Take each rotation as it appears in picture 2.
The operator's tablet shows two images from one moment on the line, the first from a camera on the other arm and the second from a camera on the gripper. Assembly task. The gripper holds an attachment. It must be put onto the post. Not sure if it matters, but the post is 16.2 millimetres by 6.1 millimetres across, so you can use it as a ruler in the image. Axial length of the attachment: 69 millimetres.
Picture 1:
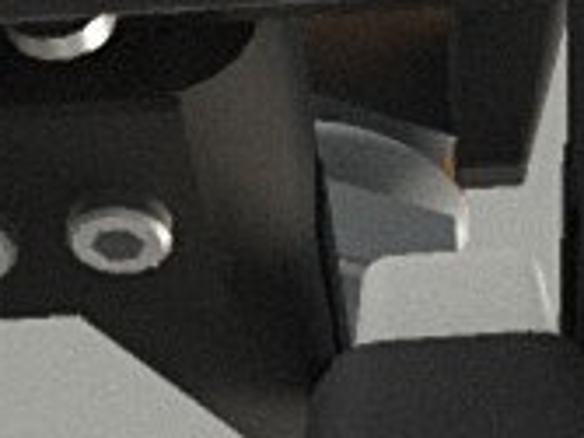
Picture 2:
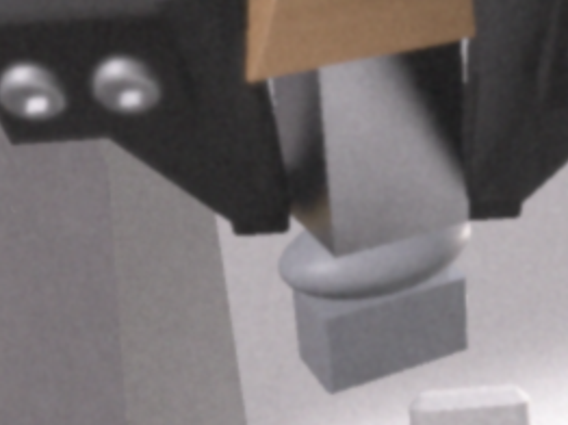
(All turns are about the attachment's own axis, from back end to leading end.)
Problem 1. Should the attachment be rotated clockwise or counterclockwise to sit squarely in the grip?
Clockwise
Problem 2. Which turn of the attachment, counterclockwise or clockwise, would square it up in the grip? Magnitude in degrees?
Clockwise, 25 degrees
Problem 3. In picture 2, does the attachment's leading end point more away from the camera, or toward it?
Away
